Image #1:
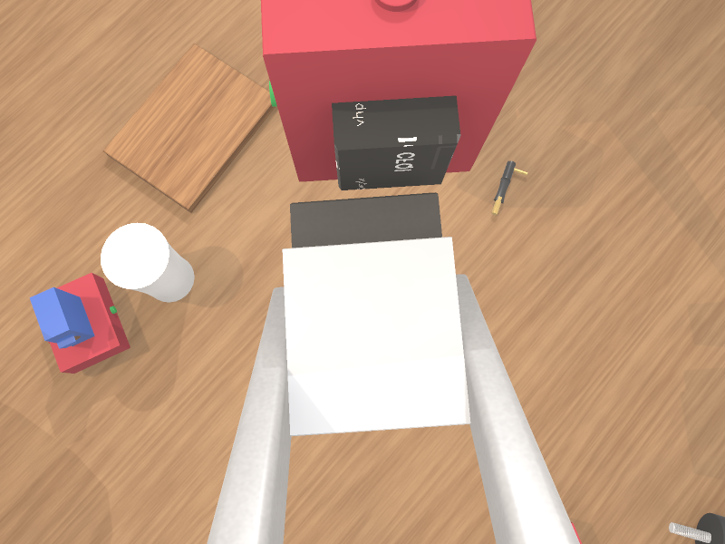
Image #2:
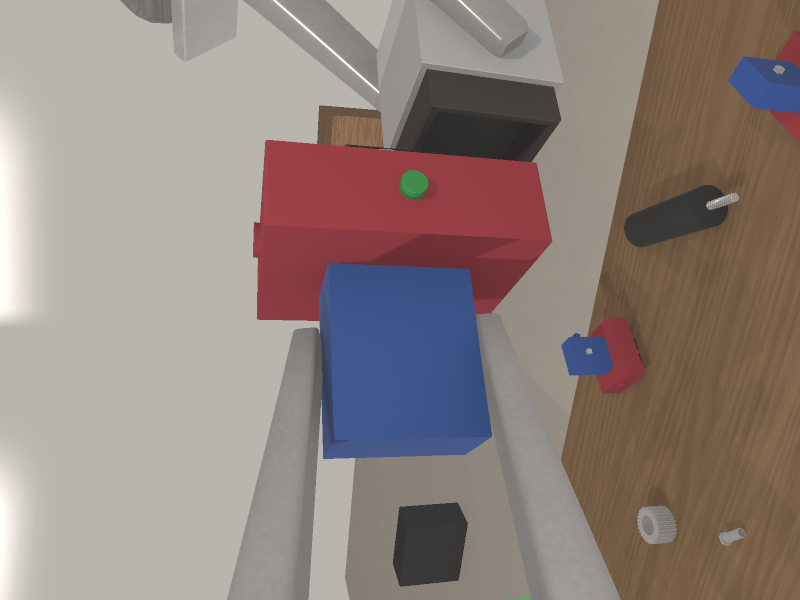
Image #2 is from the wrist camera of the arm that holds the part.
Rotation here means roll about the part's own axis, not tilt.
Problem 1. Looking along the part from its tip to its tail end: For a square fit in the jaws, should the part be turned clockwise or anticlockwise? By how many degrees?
Clockwise, 15°
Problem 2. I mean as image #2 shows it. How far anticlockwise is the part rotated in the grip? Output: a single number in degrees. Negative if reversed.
-15
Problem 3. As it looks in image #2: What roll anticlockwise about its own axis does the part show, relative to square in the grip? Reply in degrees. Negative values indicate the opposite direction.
-15
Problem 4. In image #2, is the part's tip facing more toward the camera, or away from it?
Away
